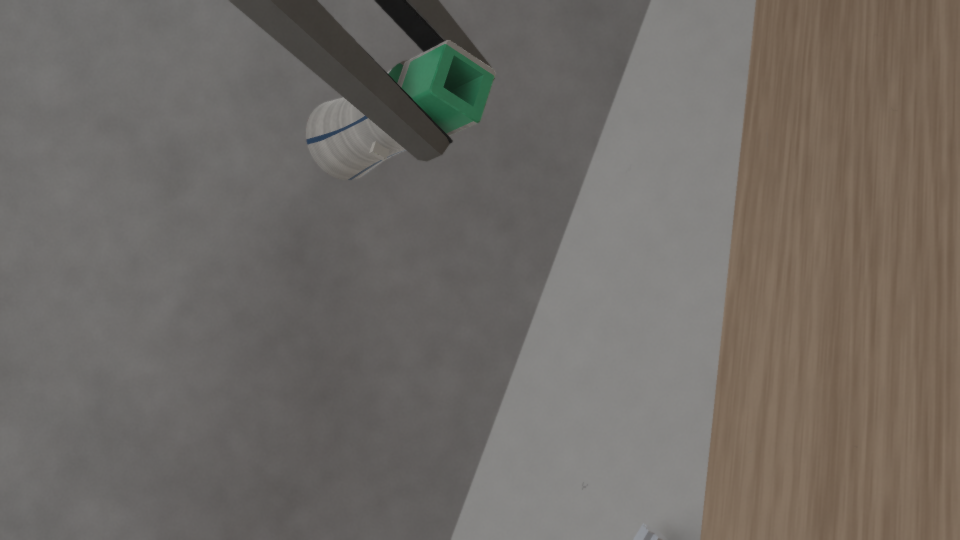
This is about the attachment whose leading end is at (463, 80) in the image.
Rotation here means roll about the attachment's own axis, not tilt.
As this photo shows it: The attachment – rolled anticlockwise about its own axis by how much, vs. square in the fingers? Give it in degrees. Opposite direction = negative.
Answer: 15.3
